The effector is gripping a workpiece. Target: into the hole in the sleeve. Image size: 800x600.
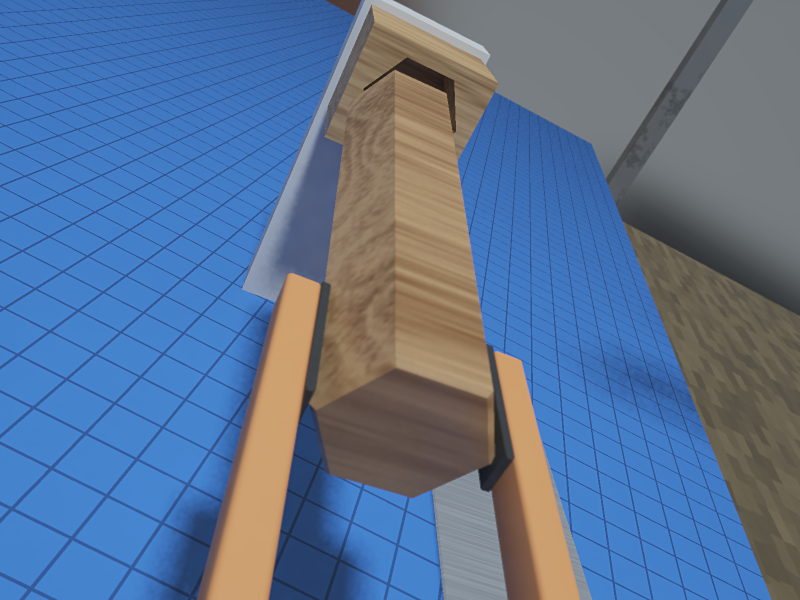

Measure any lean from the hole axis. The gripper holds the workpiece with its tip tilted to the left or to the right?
The tip is tilted to the right.
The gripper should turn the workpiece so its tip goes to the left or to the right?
So the tip goes to the left.
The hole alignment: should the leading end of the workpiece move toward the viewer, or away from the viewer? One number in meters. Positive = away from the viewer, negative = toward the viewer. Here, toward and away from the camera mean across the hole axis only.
0.0030
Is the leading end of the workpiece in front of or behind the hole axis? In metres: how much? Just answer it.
0.0030 m in front
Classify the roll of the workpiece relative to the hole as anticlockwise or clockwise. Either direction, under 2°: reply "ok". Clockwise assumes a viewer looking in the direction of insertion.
ok
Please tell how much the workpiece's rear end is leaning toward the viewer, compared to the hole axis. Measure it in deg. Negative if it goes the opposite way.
-6
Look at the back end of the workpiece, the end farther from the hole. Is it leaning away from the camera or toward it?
Away
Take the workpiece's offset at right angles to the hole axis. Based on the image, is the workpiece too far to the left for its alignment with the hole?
Yes
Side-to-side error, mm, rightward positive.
-4.2 mm
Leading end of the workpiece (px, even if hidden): (399, 123)
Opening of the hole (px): (410, 110)
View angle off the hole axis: 16°
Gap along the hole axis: 0.0210 m
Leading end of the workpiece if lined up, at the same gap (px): (415, 129)
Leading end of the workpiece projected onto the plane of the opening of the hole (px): (396, 104)
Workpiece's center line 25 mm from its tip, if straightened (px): (405, 149)
